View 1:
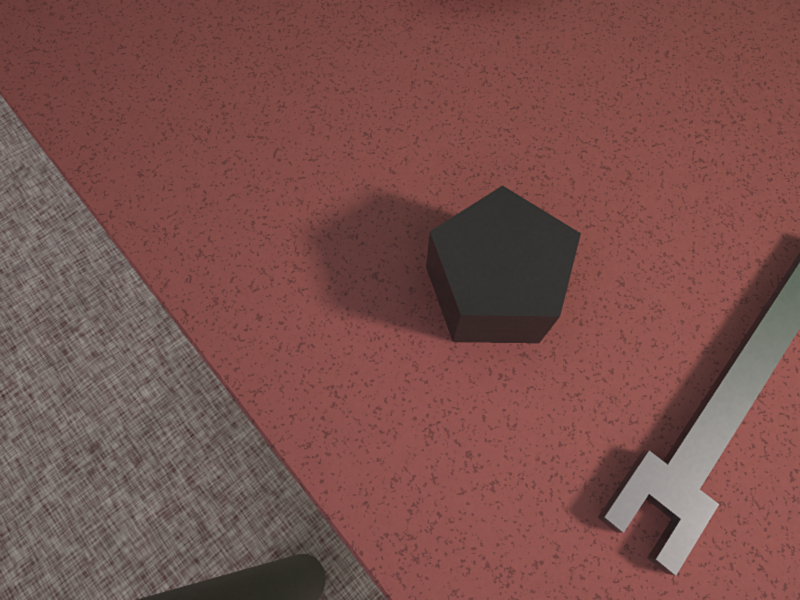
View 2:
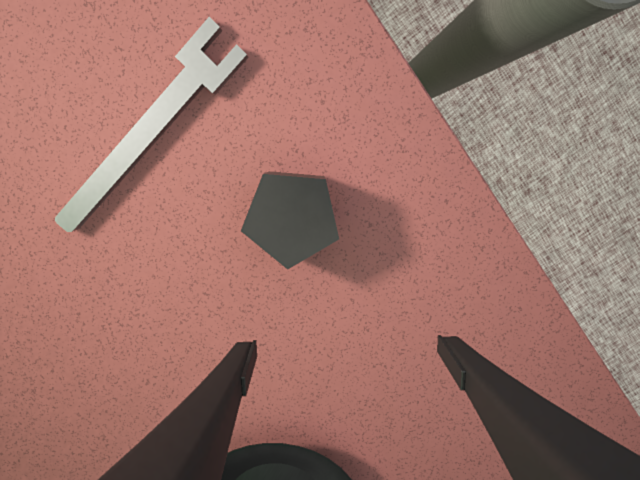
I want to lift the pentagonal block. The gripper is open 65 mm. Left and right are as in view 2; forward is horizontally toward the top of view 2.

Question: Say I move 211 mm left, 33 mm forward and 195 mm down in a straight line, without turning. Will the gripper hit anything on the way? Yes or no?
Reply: No
